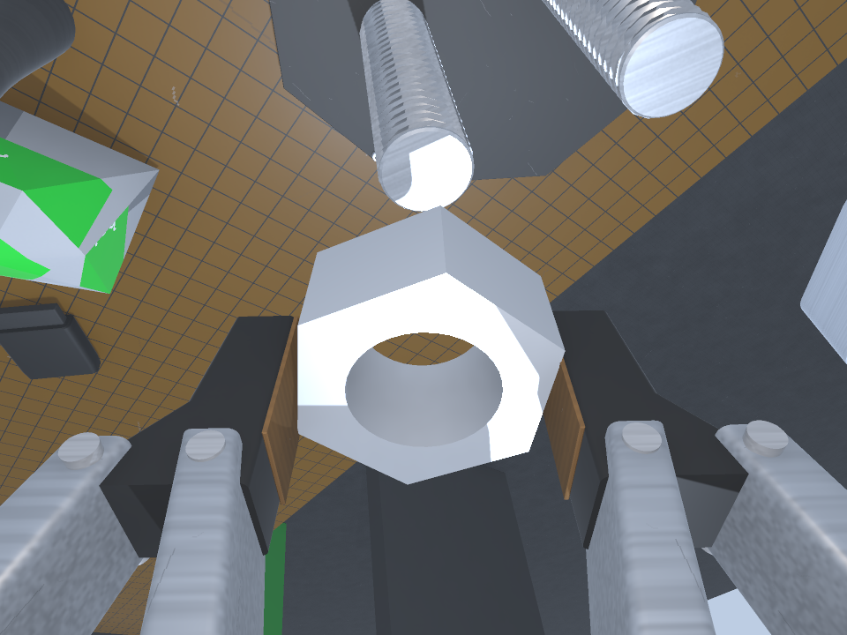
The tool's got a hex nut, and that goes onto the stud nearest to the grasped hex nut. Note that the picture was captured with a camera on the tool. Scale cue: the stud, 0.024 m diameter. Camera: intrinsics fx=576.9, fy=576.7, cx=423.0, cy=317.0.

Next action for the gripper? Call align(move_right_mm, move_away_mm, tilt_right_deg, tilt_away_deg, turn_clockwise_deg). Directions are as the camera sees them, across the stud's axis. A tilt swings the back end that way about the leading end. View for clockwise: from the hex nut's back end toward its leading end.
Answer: align(6.9, 1.4, 5, 10, 0)
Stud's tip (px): (427, 173)
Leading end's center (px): (422, 315)
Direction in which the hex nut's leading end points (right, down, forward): [-0.01, -0.60, 0.80]
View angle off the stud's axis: 33°
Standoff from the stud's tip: 47.1 mm
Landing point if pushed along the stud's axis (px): (398, 174)
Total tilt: 11°
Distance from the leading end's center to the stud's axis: 7.0 mm
